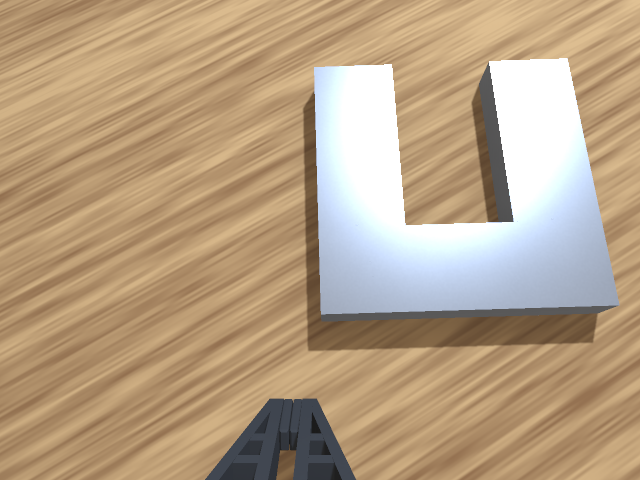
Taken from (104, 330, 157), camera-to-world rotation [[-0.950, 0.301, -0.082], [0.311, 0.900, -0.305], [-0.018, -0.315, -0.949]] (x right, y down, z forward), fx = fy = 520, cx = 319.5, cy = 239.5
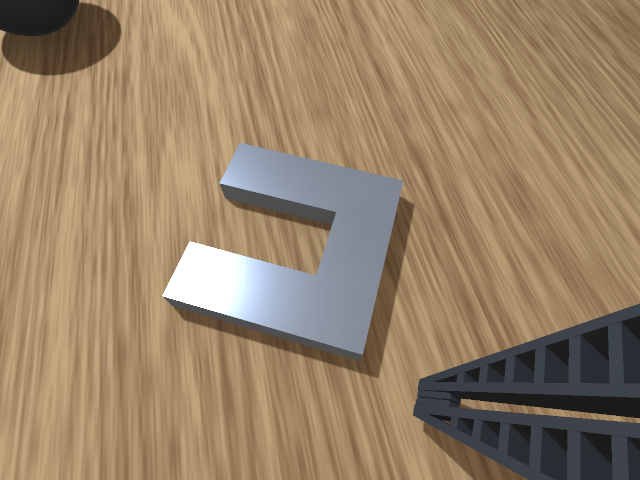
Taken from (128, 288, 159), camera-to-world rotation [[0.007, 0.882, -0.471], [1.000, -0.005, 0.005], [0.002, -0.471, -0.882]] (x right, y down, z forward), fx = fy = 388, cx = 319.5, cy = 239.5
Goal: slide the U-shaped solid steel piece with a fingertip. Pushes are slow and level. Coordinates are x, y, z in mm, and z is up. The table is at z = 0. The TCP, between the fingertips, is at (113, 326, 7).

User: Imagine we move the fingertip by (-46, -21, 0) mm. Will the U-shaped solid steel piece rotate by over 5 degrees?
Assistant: No.

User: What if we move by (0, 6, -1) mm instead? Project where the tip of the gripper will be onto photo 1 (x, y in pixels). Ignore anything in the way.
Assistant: (300, 431)

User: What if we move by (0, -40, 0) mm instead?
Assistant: (253, 273)

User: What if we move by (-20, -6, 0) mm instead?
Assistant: (354, 364)

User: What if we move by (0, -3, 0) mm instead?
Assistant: (289, 395)
